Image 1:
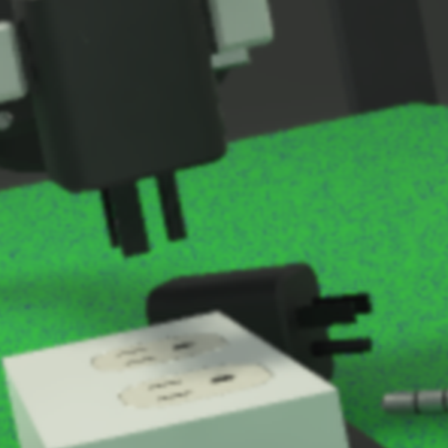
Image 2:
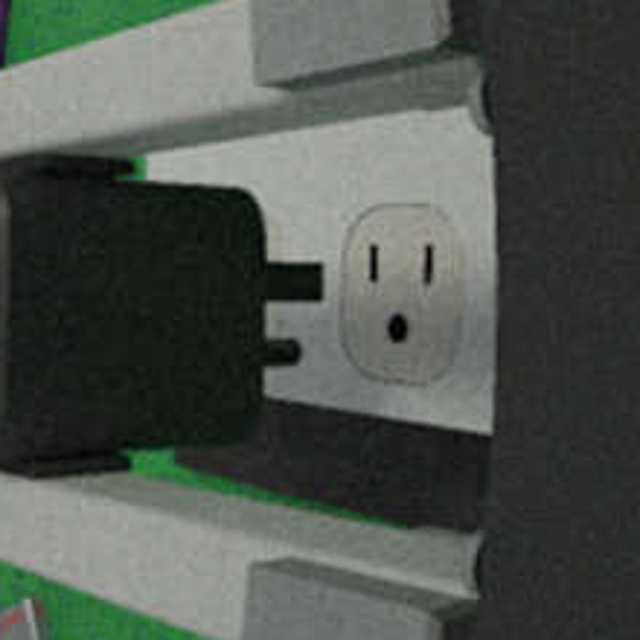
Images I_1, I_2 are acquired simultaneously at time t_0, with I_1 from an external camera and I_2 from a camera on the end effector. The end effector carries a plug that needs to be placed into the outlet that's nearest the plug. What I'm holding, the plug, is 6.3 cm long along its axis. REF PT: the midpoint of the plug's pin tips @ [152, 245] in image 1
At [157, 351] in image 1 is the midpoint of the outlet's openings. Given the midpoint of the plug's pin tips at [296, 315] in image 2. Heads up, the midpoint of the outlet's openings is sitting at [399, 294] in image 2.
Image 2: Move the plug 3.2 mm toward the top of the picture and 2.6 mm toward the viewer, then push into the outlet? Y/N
No. Tilt the plug's back end 5° toward the viewer, pivoting on its tip. Turn it 3° clockwise, as seen from its back end. Then make that move, and slide it straight in.
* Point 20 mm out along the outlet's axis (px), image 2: [325, 294]
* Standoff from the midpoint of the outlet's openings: 24.6 mm
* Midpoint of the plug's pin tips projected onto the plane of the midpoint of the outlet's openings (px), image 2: [388, 312]
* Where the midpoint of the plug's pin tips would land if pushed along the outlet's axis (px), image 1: [174, 350]
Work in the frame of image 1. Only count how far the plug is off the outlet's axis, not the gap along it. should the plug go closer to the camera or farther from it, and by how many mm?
farther from the camera, 1.9 mm
